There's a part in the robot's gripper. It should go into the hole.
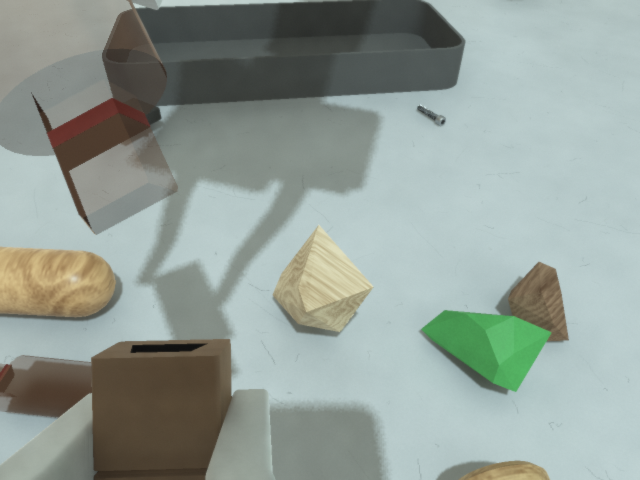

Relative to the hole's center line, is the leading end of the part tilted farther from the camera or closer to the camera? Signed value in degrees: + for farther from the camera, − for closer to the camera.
-25
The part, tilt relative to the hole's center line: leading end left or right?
right
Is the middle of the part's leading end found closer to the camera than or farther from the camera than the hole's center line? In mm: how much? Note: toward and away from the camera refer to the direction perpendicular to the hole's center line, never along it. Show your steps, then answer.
Leading end at (126, 207), hole at (165, 348)
Gap along the axis ≈ 18.8 mm
Pushed straight in, it lands at (130, 385)
Its miss has a component of 33.1 px closer to the camera
Scale that way ≈ 1.91 px/mm
Offset = 33.1 / 1.91 = 17.3 mm
Answer: 17.3 mm closer
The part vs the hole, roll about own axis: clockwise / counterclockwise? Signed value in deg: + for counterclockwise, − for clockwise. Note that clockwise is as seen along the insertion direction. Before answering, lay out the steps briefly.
Across its leading end, its midline runs from (85, 229) to (167, 185)
Matched to the hole, that would run from (83, 227) to (168, 186)
So it's rolled about 5° clockwise
Answer: -5
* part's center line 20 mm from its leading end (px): (66, 64)
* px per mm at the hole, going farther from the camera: 1.5
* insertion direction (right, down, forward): [0.02, 1.00, 0.01]
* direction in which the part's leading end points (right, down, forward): [0.46, 0.85, -0.27]
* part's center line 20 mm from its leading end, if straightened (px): (122, 16)
